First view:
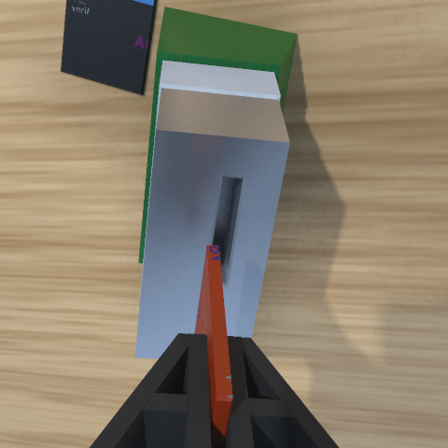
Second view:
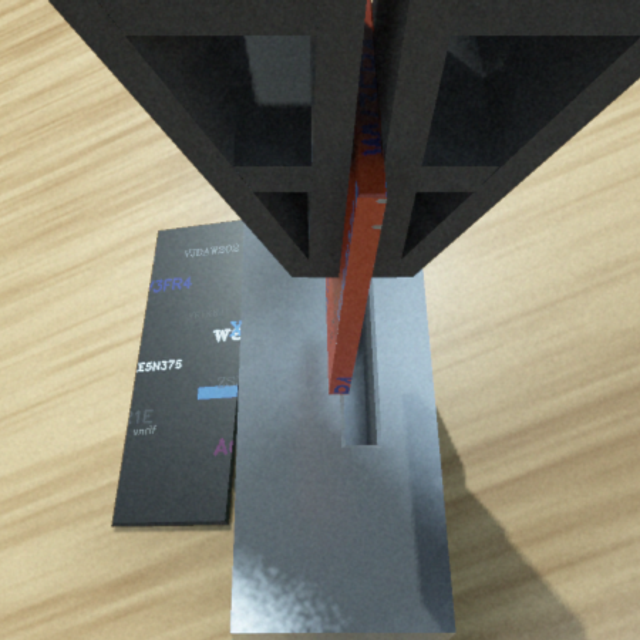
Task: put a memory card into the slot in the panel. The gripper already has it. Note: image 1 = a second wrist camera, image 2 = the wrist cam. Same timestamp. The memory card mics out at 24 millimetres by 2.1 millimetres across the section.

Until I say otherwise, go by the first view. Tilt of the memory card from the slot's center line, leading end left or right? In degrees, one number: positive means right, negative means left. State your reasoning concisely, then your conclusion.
Leading end at (204, 300)
20 mm back along its center line: (209, 392)
If it were straight, that would be at (205, 395)
The difference has a component of 3.8 px right
At about 6.74 px/mm, that's 3.8 / 6.74 = 0.6 mm
Its rear end leans asin(0.6 / 20) = 2° that way, so its leading end points left
Answer: -2
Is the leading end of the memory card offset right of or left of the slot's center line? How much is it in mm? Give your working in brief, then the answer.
Leading end at (204, 300), slot at (224, 234)
Gap along the axis ≈ 16.9 mm
Pushed straight in, it lands at (204, 241)
Its miss has a component of 20.4 px left
Scale that way ≈ 4.99 px/mm
Offset = 20.4 / 4.99 = 4.1 mm
Answer: left, 4.1 mm
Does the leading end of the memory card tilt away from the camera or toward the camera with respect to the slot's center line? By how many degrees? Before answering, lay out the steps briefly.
Leading end at (204, 300)
20 mm back along its center line: (209, 392)
If it were straight, that would be at (205, 395)
The difference has a component of 2.7 px toward the camera
At about 4.74 px/mm, that's 2.7 / 4.74 = 0.6 mm
Its rear end leans asin(0.6 / 20) = 2° that way, so its leading end points away from the camera
Answer: away, 2°
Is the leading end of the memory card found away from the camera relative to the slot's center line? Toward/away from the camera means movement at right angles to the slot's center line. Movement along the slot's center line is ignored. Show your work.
The first view: leading end at (204, 300), slot at (224, 234)
The second view: leading end at (335, 298), slot at (357, 351)
Let g be the gap along the axis, d the offset away from the first view's camera, and s the offset to the right in the first view
s ≈ -4.1 mm
In the first view it looks 11.3 mm out along the axis: 0.6 g + 0.8 d + 0.02 s = 11.3
In the second view it looks 5.4 mm out along the axis: 0.46 g - 0.84 d + 0.28 s = 5.4
Solving: g = 17.0 mm, d = 1.5 mm
Answer: yes
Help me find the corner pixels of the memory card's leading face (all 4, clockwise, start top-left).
(206, 244), (218, 245), (203, 352), (191, 351)
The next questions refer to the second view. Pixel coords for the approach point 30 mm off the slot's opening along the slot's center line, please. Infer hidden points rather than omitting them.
(379, 211)
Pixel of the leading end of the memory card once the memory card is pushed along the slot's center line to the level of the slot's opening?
(328, 365)
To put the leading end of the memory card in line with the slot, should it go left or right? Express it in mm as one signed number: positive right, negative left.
3.5
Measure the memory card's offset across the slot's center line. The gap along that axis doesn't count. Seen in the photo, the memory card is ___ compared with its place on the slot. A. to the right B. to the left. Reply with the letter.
B
